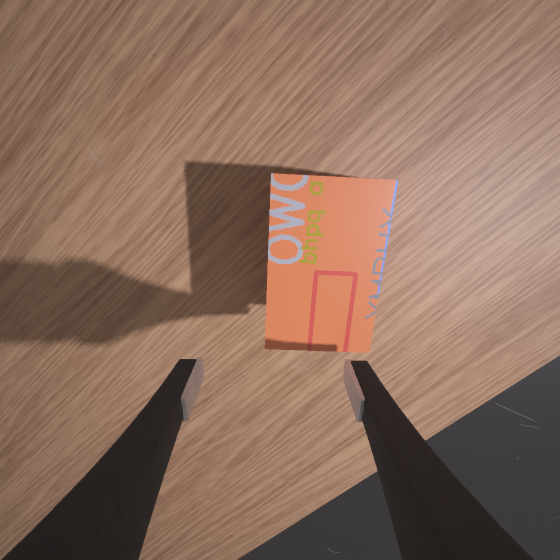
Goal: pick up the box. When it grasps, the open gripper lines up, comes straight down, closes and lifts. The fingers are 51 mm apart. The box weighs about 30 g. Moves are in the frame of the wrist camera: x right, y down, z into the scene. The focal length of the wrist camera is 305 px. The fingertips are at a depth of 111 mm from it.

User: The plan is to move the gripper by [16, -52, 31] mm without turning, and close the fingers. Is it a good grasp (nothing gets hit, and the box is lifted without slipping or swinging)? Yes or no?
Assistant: Yes

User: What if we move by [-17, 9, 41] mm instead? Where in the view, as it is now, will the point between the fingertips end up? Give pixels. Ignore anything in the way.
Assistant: [241, 362]

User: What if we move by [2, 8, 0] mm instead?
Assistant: [278, 390]

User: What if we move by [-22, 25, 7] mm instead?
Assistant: [216, 427]

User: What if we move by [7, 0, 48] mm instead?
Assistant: [288, 341]

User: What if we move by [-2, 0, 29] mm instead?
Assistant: [271, 349]

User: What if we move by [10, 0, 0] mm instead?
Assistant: [300, 367]

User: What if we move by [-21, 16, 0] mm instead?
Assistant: [214, 411]

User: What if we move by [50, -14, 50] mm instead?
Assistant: [370, 313]
